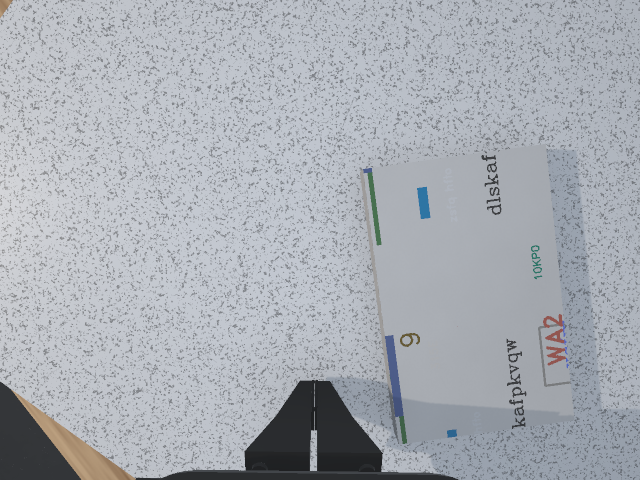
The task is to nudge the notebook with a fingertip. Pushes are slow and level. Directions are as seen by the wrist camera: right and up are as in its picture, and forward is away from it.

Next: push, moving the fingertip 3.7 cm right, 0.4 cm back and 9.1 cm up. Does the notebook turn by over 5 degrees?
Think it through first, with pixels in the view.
The push goes from [314, 391] to [393, 202].
In the view, it goes mostly up.
The center of mass is at [465, 294].
The push's line passes left of the center of mass.
Pushing up, left of the center of mass, turns it clockwise.
Answer: Yes

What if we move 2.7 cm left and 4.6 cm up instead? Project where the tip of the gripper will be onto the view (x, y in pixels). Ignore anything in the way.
[258, 296]

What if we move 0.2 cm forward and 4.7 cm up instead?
[314, 294]

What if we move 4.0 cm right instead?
[397, 391]

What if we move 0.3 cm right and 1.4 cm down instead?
[320, 420]

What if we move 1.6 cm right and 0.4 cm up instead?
[347, 383]

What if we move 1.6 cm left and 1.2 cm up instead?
[281, 367]
